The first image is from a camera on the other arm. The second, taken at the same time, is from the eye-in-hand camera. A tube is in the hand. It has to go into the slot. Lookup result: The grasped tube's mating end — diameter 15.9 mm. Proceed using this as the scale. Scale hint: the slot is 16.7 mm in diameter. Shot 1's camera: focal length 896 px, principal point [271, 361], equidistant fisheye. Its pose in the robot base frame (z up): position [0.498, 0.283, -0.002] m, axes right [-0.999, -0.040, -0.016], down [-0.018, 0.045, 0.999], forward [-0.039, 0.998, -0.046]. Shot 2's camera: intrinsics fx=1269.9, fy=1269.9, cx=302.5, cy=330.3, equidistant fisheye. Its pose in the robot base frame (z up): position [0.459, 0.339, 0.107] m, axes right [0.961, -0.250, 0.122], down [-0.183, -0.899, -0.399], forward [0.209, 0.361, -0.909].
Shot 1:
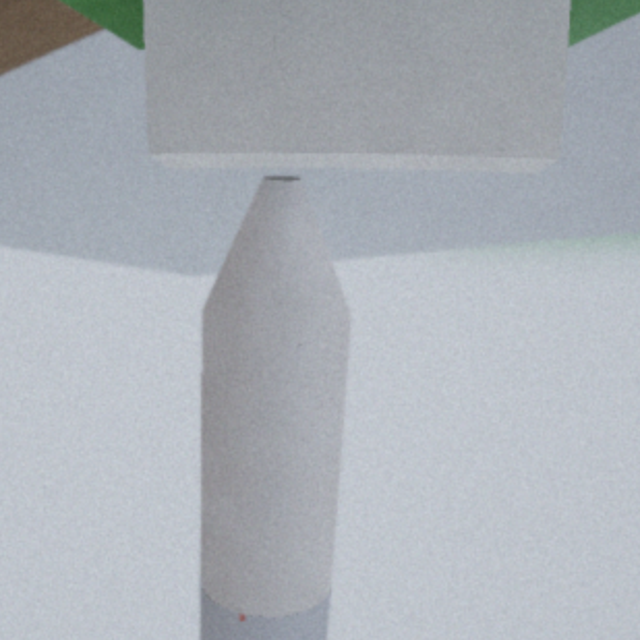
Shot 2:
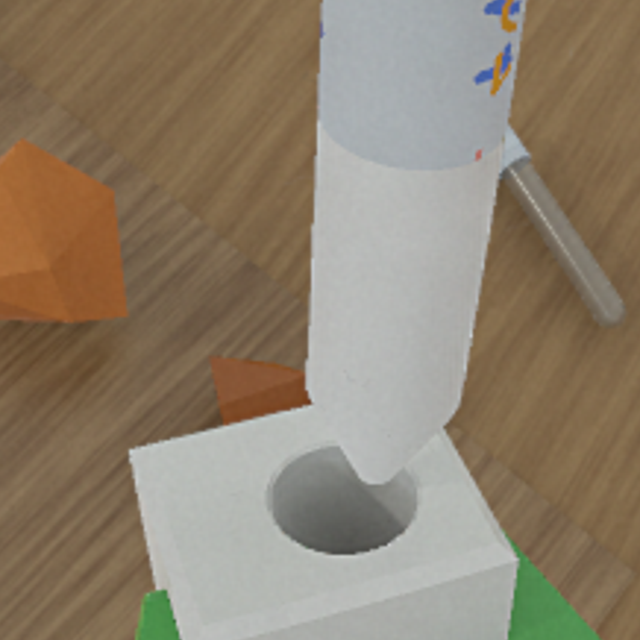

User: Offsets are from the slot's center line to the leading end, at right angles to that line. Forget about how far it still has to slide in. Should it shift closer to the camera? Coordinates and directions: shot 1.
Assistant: No

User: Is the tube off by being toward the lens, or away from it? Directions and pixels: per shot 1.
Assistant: Toward the lens, 0.9 mm.

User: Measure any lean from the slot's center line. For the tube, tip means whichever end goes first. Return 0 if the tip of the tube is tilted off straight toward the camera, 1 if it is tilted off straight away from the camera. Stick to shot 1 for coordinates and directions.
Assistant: 1

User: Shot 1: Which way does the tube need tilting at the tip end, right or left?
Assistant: Left

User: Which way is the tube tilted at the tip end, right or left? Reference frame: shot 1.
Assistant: Right
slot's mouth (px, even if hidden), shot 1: [315, 142]
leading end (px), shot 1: [282, 178]
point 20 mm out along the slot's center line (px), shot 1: [312, 322]
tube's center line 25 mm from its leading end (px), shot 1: [273, 404]
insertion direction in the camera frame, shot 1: [0.00, -0.91, -0.42]
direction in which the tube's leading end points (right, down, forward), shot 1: [0.04, -0.94, -0.33]
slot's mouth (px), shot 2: [344, 494]
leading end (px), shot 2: [374, 470]
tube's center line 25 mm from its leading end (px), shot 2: [392, 307]
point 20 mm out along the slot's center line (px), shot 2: [341, 362]
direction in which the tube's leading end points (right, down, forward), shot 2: [-0.03, 0.71, 0.71]
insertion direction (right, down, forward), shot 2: [0.04, 0.76, 0.65]
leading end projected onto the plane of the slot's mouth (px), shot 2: [374, 492]
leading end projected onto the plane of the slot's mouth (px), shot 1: [282, 143]

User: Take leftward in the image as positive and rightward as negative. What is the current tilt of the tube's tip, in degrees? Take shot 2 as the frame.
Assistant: 3.8°

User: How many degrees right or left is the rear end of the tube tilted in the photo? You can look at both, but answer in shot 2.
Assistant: 3.8° right.

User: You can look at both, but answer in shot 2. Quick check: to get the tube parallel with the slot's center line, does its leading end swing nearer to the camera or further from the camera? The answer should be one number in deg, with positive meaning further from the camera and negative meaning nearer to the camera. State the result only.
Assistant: -4.5
